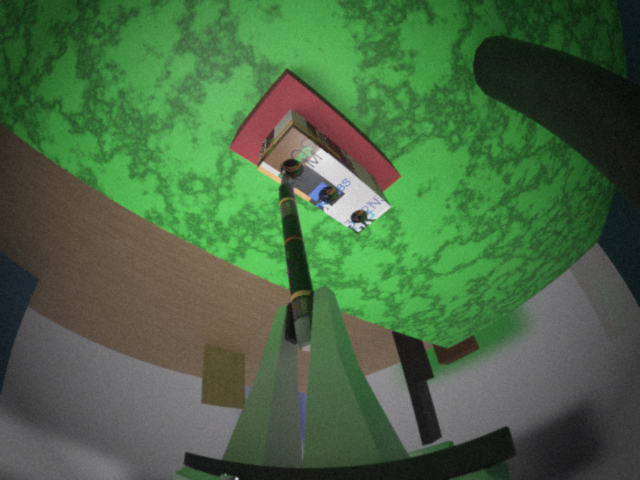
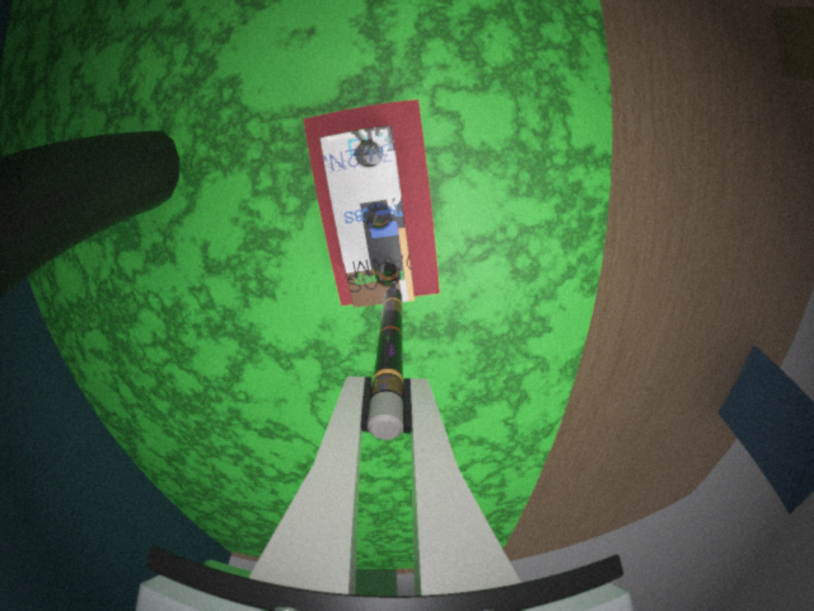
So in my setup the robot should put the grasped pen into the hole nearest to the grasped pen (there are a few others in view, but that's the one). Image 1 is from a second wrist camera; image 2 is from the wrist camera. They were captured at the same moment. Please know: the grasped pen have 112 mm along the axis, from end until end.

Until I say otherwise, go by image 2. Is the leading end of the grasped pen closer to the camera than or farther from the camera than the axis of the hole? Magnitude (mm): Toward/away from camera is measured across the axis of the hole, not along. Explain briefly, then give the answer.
Image 2: leading end at x=394, y=281, hole at x=387, y=275
Image 1: leading end at x=283, y=170, hole at x=291, y=169
Let g be the gap along the axis, d the offset away from image 2's camera, and s the offset to the right in image 2
s ≈ 4.1 mm
In image 2 it looks 3.3 mm out along the axis: 0.38 g + 0.93 d - 0.03 s = 3.3
In image 1 it looks 0.4 mm out along the axis: 0.48 g - 0.71 d + 0.52 s = 0.4
Solving: g = 1.1 mm, d = 3.2 mm
=> Farther, 3.2 mm
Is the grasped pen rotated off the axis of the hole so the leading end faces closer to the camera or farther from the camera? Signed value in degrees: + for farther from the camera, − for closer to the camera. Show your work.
If it were straight, the grasped pen would be seen about 23° from end-on
It's seen about 19° from end-on
Its rear end leans 23 - 19 = 4° closer to the camera, so its leading end points farther from the camera
=> 4
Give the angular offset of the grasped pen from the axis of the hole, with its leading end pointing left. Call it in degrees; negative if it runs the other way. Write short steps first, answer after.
Leading end at x=394, y=281
50 mm back along its center line: x=391, y=321
If it were straight, that would be at x=393, y=328
The difference has a component of 2.1 px left
At about 2.37 px/mm, that's 2.1 / 2.37 = 0.9 mm
Its rear end leans asin(0.9 / 50) = 1° that way, so its leading end points right
=> -1
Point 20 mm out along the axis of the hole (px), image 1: x=292, y=185
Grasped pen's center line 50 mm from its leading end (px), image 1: x=290, y=223
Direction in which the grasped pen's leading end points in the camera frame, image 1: [-0.18, -0.73, 0.66]
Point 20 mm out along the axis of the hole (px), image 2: x=386, y=290
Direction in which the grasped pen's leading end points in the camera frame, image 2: [-0.02, -0.40, 0.92]
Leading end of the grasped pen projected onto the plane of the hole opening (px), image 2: x=394, y=280
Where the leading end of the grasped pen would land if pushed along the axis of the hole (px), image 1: x=283, y=169
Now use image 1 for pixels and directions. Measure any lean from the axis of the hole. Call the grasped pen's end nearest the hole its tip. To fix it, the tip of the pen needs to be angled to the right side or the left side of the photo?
It needs to be angled to the right side.
